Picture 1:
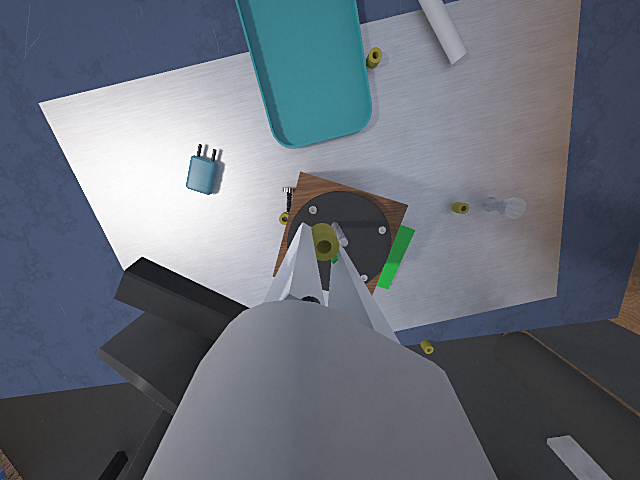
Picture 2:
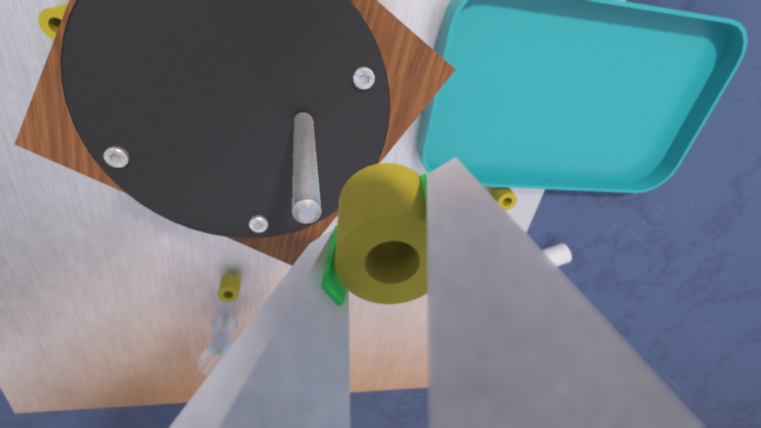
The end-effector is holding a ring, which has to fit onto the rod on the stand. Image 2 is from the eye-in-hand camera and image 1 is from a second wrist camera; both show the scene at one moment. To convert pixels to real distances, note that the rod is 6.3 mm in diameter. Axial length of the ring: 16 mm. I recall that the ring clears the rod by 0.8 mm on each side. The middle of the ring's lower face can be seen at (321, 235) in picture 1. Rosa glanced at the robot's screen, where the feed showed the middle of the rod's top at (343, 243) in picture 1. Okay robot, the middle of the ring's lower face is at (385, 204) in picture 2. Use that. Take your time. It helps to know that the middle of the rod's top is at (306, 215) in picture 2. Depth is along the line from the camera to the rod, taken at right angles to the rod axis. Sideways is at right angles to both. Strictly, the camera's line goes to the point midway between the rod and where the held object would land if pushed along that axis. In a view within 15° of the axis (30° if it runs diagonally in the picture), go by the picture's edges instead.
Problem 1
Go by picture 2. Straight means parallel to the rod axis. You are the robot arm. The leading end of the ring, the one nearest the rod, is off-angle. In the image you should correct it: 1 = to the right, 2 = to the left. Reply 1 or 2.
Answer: 2
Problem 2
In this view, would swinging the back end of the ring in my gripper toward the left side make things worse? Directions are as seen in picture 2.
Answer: Yes
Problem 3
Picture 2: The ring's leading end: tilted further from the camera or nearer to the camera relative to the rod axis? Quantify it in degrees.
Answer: further, 2 degrees
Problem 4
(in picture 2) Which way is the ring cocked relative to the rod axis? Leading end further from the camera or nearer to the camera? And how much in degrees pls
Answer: further, 2 degrees
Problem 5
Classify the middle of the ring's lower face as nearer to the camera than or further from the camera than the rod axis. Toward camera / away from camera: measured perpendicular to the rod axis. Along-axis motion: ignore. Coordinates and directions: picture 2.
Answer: nearer
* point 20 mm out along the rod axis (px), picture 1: (348, 253)
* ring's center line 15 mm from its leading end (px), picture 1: (323, 246)
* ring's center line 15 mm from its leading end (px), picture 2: (392, 259)
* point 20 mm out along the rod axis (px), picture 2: (309, 278)
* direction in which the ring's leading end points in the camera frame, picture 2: [-0.05, -0.54, 0.84]
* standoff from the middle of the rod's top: 15 mm
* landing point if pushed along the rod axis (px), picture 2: (372, 164)
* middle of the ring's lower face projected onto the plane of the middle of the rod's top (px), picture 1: (320, 229)
